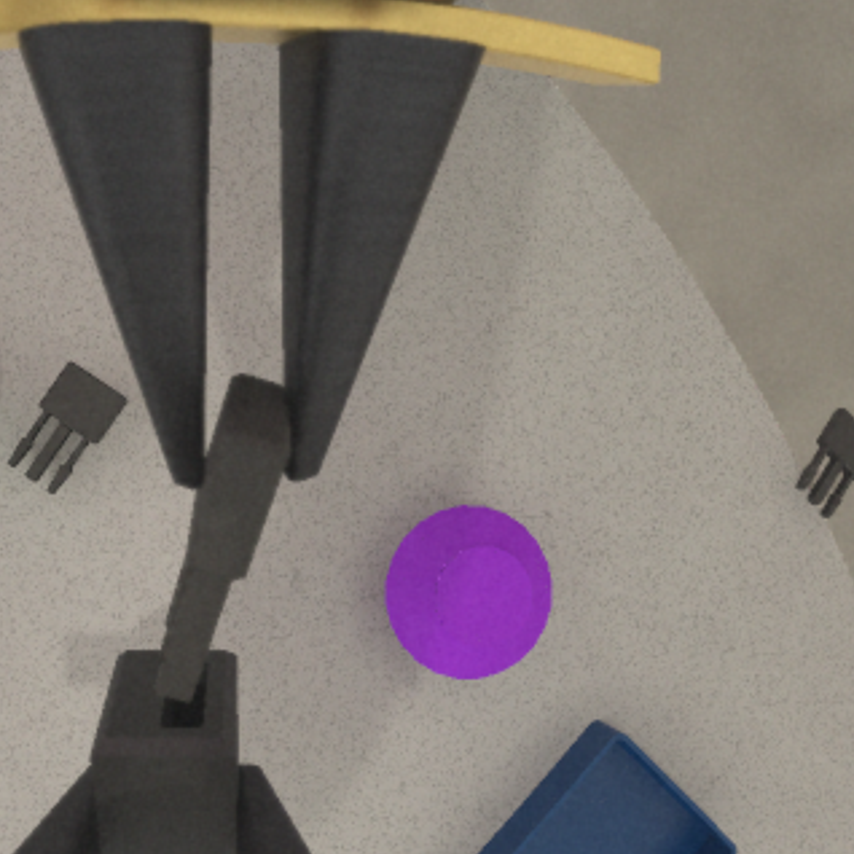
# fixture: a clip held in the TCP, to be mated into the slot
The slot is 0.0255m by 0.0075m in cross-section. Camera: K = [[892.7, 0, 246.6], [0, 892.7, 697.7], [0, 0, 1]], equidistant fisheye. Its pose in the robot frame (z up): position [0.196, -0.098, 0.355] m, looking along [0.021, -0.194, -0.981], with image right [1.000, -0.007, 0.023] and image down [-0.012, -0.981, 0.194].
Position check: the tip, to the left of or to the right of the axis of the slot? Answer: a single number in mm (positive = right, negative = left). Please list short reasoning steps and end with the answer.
Tip at [177, 658], slot at [185, 692]
Gap along the axis ≈ 10.6 mm
Pushed straight in, it lands at [179, 712]
Its miss has a component of 6.7 px left
Scale that way ≈ 5.53 px/mm
Offset = 6.7 / 5.53 = 1.2 mm
Answer: -1.2
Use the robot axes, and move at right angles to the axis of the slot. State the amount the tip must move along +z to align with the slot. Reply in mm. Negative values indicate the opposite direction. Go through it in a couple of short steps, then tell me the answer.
Move right ≈ 1.2 mm, along [1.00, 0.02, -0.06]
Move to the far side ≈ 7.2 mm, along [-0.06, 0.31, -0.95]
z: 1.2 × -0.06 + 7.2 × -0.95 = -6.9 mm
Answer: -6.9
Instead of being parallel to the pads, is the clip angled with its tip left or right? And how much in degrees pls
Left, 15°
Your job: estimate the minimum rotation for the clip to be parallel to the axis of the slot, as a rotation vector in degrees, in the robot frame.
[-9, -5, 16]
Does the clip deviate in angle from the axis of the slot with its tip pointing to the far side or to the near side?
Far side
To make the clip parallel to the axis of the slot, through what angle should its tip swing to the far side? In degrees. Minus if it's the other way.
-11
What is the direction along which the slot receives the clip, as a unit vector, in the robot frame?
[0.00, -0.95, -0.31]
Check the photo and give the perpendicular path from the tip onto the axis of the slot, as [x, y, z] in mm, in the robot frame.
[0.8, 2.3, -6.9]
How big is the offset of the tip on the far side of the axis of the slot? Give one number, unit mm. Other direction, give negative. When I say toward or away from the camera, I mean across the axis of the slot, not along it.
-7.2
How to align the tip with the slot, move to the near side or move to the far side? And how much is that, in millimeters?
Far side, 7.2 mm
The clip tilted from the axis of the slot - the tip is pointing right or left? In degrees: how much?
Left, 16°
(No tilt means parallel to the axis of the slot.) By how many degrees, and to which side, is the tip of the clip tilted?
16° to the left
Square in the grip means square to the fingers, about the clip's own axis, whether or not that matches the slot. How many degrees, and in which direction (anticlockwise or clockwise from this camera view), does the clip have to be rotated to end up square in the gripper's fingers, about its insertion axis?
15°, anticlockwise
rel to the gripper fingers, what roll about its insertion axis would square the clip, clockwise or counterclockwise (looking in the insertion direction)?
counterclockwise
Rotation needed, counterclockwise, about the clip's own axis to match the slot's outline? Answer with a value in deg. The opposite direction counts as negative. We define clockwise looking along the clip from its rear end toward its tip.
0
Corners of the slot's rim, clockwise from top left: [170, 660], [208, 660], [203, 728], [159, 728]
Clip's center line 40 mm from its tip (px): [245, 450]
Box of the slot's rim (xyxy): [159, 660, 208, 728]
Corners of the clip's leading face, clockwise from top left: [165, 619], [199, 627], [190, 703], [153, 693]
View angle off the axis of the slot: 61°
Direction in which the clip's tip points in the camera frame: [-0.29, 0.75, 0.60]
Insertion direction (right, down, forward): [0.00, 0.87, 0.49]
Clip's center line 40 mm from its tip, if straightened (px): [169, 428]
